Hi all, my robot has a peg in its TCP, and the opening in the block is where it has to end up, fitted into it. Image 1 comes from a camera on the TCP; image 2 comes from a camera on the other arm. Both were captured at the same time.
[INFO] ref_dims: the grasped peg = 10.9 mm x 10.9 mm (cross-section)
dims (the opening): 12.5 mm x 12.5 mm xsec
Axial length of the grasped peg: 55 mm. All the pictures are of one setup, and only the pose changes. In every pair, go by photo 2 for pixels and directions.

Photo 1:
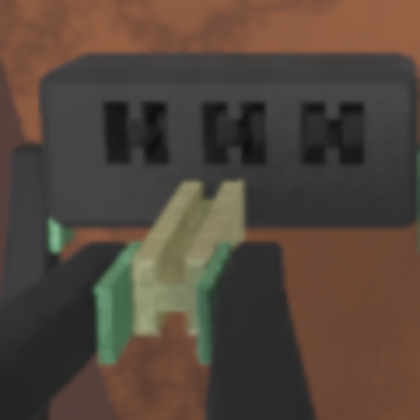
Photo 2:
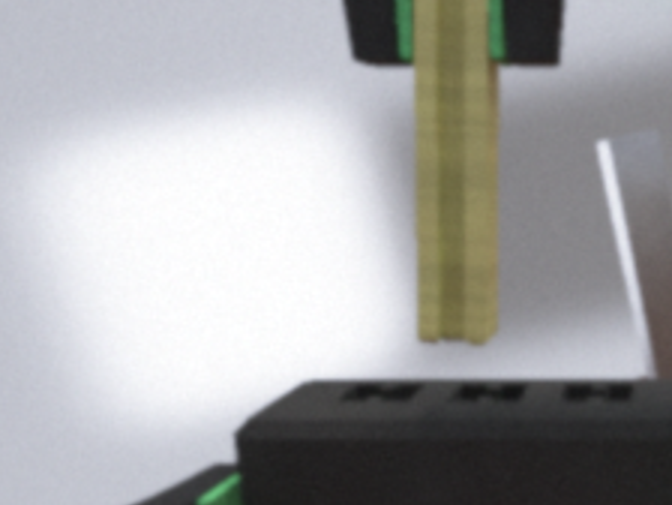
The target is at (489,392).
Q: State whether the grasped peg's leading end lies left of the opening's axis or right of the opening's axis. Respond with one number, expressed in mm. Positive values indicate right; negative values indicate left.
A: -4.7

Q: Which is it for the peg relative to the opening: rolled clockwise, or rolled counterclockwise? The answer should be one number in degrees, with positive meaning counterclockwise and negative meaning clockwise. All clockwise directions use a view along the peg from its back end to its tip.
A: 0

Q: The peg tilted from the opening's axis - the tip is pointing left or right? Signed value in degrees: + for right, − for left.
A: -3

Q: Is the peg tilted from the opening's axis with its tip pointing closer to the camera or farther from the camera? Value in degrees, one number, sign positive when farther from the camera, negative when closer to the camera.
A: -2

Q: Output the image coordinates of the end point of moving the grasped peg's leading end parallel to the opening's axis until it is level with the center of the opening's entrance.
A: (462,410)

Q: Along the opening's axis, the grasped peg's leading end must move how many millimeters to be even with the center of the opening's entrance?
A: 12.0 mm

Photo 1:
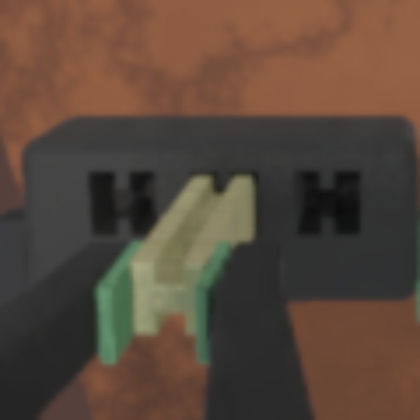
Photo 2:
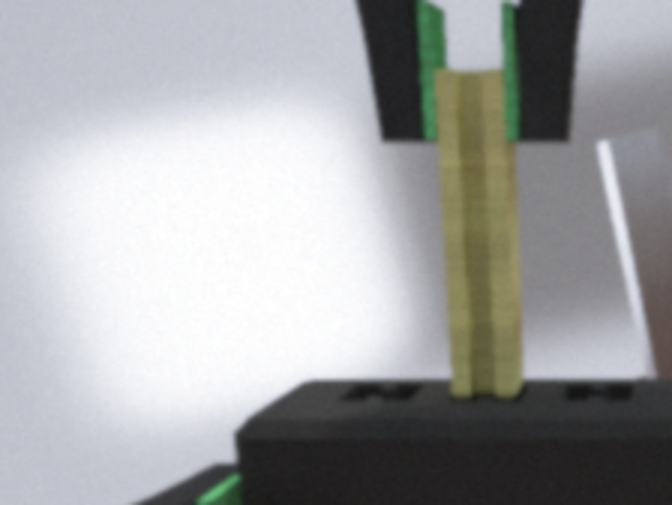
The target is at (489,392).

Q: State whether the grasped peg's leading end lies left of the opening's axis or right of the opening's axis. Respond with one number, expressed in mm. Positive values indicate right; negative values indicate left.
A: 0.0

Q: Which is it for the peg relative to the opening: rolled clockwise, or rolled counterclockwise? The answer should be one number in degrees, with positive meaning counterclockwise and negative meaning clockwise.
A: 0

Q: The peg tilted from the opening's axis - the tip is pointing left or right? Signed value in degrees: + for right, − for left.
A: 0

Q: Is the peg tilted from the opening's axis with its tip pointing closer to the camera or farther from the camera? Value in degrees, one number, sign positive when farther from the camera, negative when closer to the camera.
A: 0

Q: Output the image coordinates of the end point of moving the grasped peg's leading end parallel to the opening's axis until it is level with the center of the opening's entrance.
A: (489,392)

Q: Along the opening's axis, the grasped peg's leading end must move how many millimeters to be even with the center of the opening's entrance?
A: 0.2 mm
